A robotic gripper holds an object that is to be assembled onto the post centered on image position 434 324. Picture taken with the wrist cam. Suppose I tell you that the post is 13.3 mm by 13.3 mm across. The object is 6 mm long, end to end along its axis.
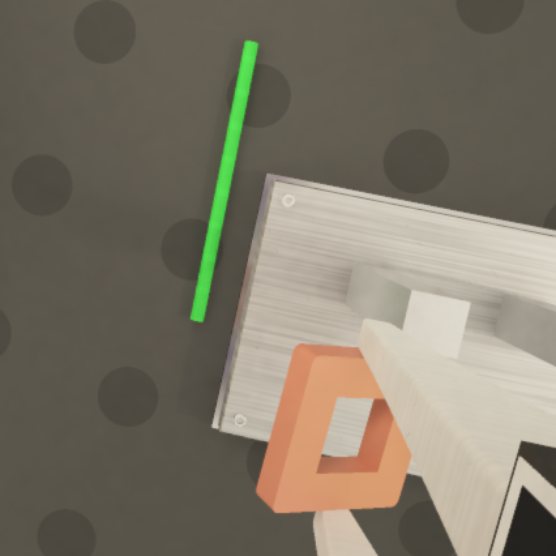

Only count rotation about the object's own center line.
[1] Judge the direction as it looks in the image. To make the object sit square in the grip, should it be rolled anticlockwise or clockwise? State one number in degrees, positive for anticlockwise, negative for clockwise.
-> 0

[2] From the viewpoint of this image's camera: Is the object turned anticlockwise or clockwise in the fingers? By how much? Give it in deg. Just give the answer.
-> 0°
